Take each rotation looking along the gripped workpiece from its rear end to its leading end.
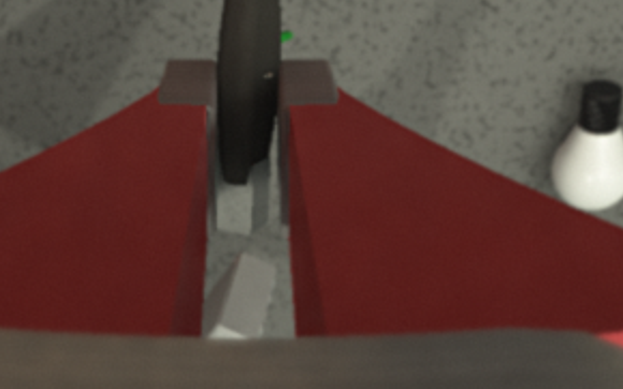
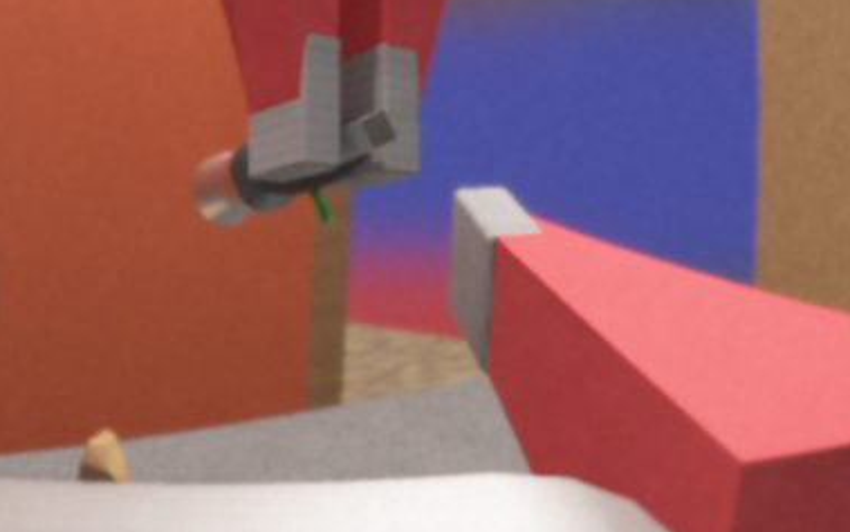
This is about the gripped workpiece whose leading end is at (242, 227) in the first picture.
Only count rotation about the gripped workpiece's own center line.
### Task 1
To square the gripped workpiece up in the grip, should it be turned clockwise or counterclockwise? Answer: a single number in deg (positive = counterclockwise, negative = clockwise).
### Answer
+27
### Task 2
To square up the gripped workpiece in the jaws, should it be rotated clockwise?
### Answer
No
